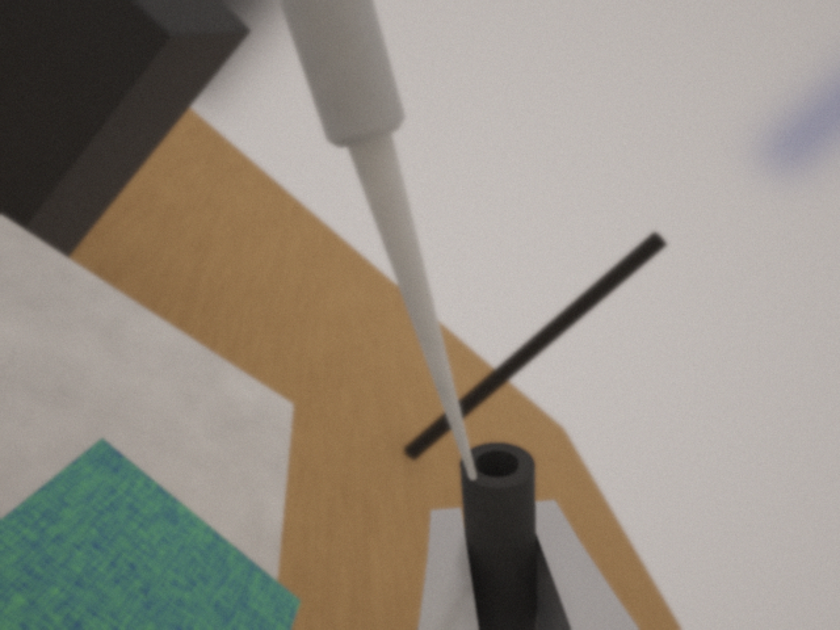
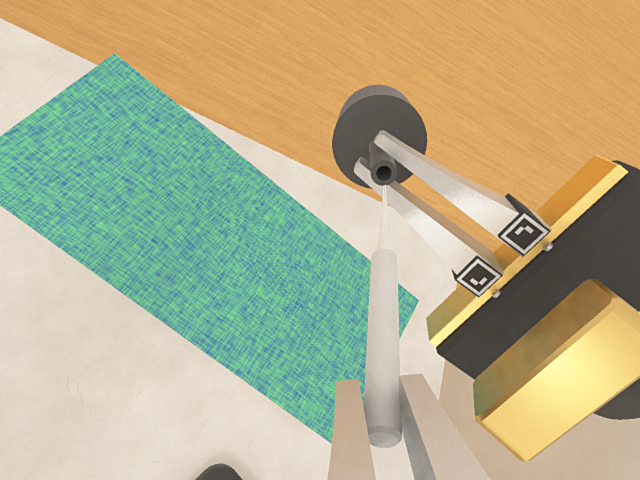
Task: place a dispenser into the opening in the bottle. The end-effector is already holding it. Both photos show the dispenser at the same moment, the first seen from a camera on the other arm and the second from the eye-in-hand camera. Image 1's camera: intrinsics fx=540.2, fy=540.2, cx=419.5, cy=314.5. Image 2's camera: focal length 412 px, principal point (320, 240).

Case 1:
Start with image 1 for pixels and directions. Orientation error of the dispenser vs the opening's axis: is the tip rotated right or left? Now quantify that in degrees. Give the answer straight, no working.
Right, 10°
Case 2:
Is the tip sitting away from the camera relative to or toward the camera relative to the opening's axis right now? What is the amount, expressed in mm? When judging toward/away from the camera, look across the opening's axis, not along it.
Toward, 4.3 mm
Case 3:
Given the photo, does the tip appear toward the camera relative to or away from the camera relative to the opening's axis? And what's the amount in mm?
Toward, 4.3 mm
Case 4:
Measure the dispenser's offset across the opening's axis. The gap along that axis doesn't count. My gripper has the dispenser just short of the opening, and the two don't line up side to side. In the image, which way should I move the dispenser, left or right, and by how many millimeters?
Right, 3.8 mm
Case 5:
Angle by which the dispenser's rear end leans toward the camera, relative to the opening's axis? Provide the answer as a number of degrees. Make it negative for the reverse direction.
+6
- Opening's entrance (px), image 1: (497, 463)
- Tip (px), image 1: (473, 477)
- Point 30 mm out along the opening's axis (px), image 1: (489, 284)
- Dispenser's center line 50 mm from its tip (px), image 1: (373, 153)
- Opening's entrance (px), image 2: (383, 173)
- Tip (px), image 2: (384, 185)
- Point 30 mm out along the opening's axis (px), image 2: (387, 195)
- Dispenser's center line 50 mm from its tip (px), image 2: (384, 253)
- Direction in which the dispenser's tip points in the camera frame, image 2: [0.13, -0.60, 0.79]
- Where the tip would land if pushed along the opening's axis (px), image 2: (384, 185)
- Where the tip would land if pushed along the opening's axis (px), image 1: (473, 480)
